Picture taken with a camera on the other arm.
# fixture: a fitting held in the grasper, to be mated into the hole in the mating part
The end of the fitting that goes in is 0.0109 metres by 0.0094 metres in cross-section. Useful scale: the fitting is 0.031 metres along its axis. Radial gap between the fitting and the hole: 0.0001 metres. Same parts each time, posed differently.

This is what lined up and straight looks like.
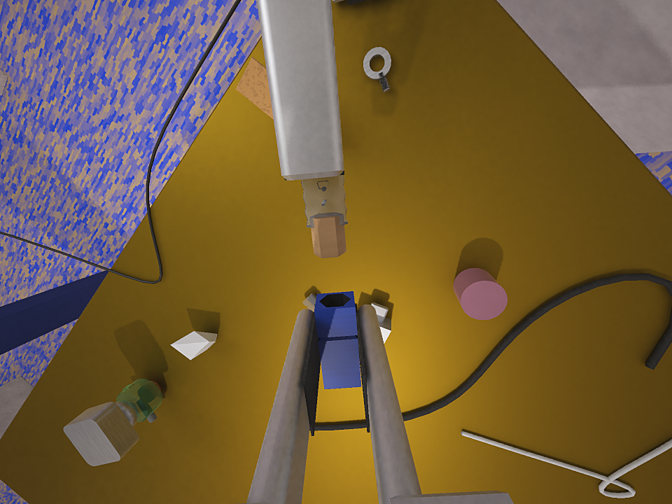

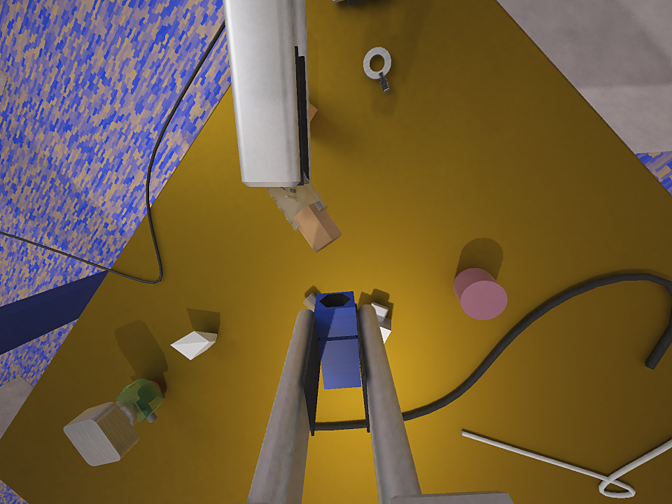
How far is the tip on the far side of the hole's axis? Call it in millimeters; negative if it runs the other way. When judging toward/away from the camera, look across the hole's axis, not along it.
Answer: -2.8
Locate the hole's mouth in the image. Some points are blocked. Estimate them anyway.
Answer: (334, 300)

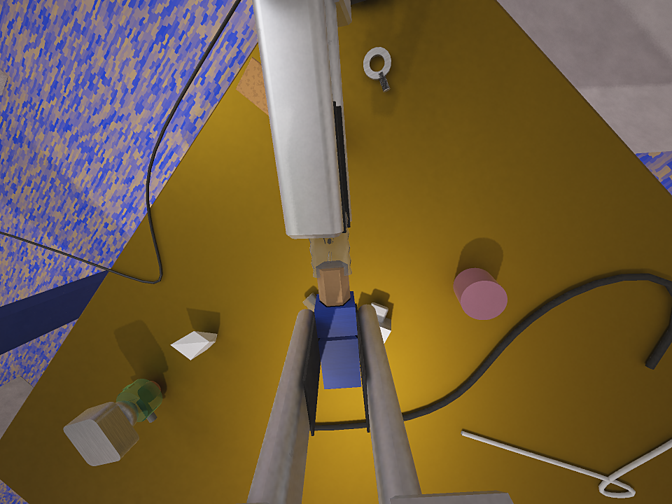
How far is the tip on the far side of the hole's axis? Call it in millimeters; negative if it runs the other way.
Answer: 0.1
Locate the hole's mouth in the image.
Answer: (334, 300)

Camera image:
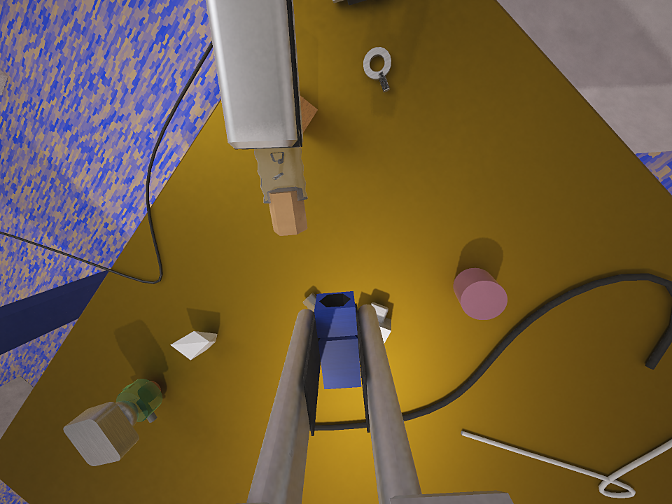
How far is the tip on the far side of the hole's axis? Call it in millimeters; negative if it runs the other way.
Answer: -0.8
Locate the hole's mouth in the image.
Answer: (334, 300)

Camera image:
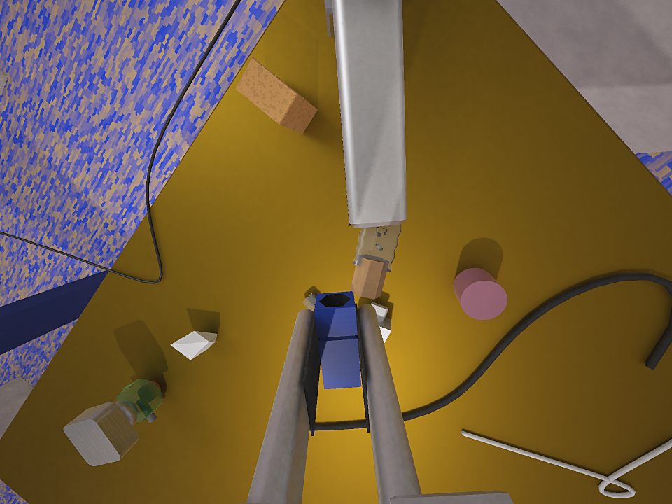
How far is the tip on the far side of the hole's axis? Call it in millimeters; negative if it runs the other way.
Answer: -0.1
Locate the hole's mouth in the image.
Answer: (334, 300)

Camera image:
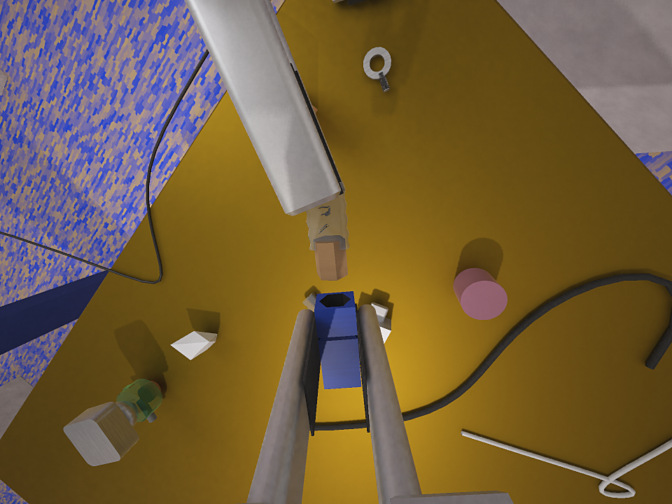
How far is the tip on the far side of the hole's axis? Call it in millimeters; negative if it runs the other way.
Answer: -0.1
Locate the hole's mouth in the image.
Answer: (334, 300)

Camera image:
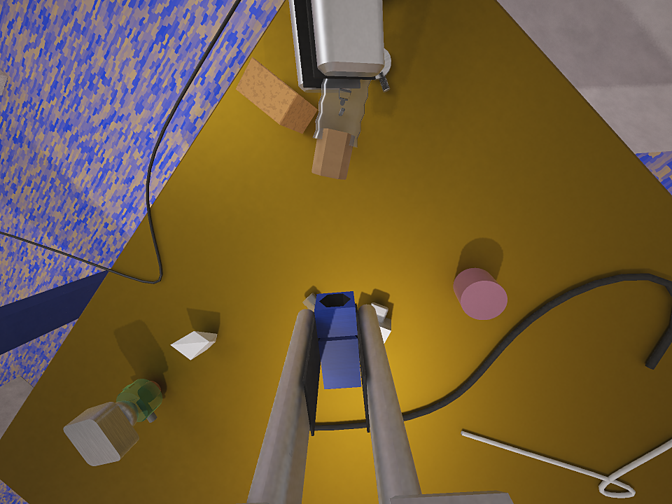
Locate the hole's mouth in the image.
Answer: (334, 300)

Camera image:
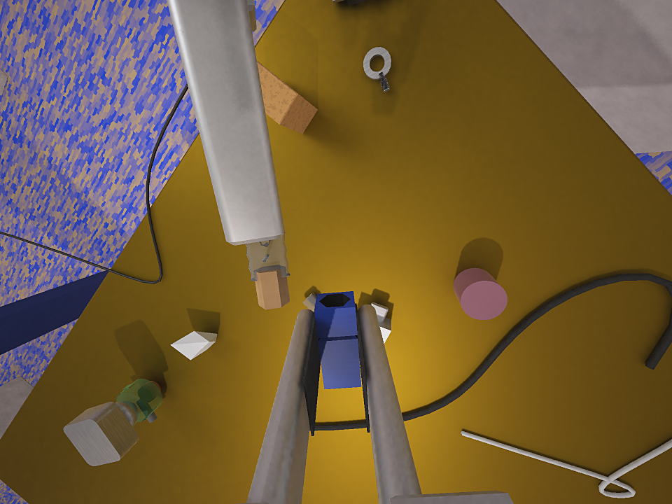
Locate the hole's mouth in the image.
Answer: (334, 300)
